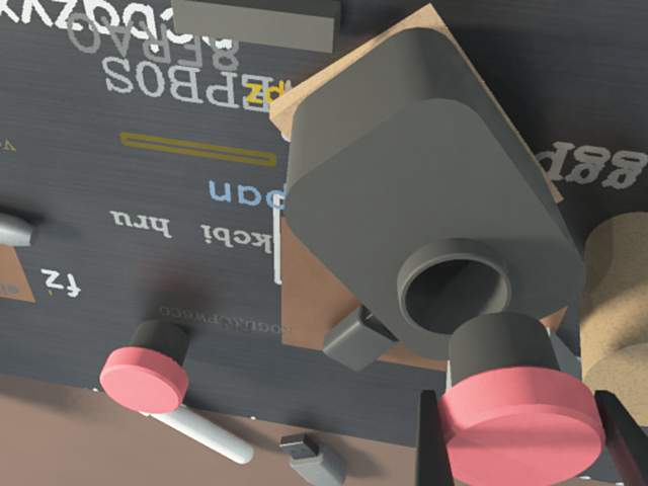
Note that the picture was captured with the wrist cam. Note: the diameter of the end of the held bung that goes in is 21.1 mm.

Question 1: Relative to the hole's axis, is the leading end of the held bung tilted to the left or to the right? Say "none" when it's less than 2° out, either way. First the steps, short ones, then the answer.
Leading end at (498,343)
20 mm back along its center line: (515,431)
If it were straight, that would be at (519,423)
The difference has a component of 5.2 px to the left
At about 5.65 px/mm, that's 5.2 / 5.65 = 0.9 mm
Its rear end leans asin(0.9 / 20) = 3° that way, so its leading end points to the right
Answer: right

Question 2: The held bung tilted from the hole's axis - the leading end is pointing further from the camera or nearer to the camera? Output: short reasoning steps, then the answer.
If it were straight, the held bung would be seen about 47° from end-on
It's seen about 54° from end-on
Its rear end leans 54 - 47 = 7° further from the camera, so its leading end points nearer to the camera
Answer: nearer

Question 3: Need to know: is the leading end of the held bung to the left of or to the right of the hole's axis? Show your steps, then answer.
Leading end at (498,343), hole at (455,298)
Gap along the axis ≈ 11.0 mm
Pushed straight in, it lands at (488,306)
Its miss has a component of 29.9 px to the right
Scale that way ≈ 4.75 px/mm
Offset = 29.9 / 4.75 = 6.3 mm
Answer: right

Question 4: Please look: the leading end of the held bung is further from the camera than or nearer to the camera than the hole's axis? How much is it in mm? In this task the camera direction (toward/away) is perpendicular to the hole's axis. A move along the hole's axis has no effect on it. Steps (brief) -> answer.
Leading end at (498,343), hole at (455,298)
Gap along the axis ≈ 11.0 mm
Pushed straight in, it lands at (488,306)
Its miss has a component of 14.5 px further from the camera
Scale that way ≈ 3.41 px/mm
Offset = 14.5 / 3.41 = 4.3 mm
Answer: further, 4.3 mm

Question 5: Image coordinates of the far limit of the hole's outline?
(464,333)

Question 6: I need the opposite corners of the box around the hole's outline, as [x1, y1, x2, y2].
[405, 259, 506, 334]

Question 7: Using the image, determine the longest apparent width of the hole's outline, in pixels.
103 px

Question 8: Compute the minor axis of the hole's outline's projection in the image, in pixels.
74 px

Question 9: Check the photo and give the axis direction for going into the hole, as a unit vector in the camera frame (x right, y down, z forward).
[0.01, -0.61, 0.79]

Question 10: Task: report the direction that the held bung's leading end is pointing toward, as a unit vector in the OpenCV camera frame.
[0.02, -0.70, 0.71]
